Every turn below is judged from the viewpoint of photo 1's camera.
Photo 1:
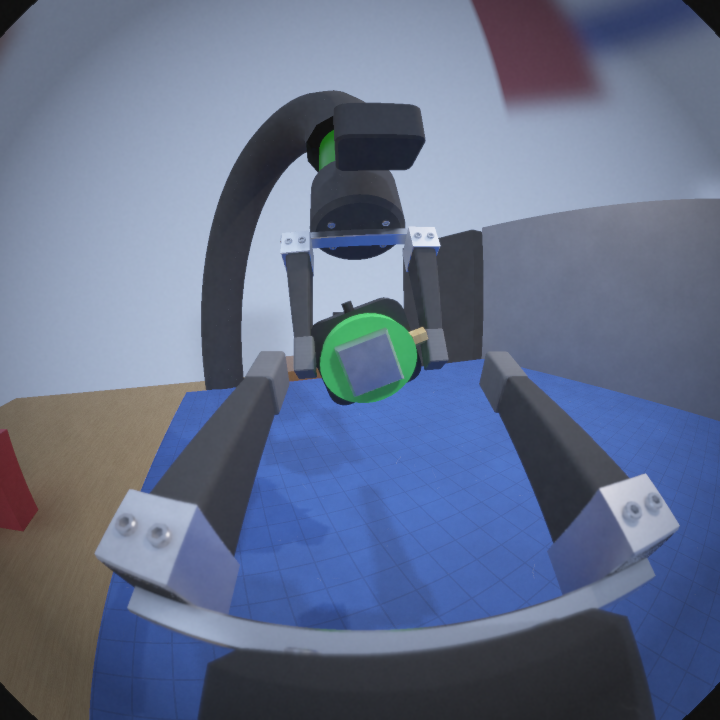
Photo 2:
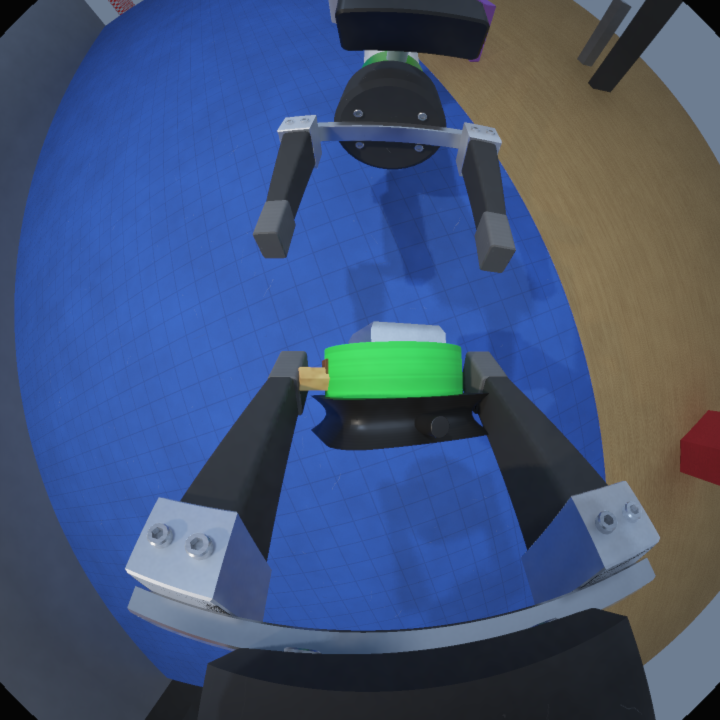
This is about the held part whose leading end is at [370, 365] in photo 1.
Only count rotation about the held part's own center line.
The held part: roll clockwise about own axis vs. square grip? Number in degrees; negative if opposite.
-17.6

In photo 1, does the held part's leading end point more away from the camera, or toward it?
Toward
